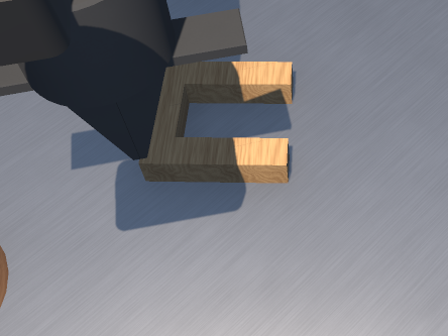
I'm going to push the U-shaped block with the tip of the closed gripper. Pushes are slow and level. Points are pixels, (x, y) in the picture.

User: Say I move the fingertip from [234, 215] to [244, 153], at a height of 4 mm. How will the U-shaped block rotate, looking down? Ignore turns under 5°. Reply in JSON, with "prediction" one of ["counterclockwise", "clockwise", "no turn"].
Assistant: {"prediction": "counterclockwise"}
